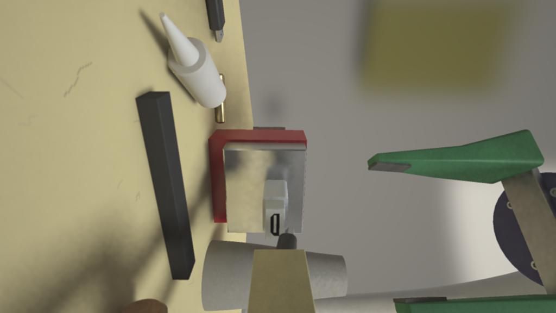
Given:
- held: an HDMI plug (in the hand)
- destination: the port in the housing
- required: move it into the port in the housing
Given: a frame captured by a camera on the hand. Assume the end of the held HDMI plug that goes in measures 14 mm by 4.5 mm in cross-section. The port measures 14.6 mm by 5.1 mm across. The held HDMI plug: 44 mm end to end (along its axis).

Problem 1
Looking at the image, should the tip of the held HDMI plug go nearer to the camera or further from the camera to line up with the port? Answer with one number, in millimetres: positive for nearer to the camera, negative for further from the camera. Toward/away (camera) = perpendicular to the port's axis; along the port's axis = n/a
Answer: +4
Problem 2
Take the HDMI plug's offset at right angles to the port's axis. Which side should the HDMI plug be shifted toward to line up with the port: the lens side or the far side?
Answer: the lens side
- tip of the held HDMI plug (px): (289, 238)
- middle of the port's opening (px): (275, 224)
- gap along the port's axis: 7 mm
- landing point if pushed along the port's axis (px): (289, 230)
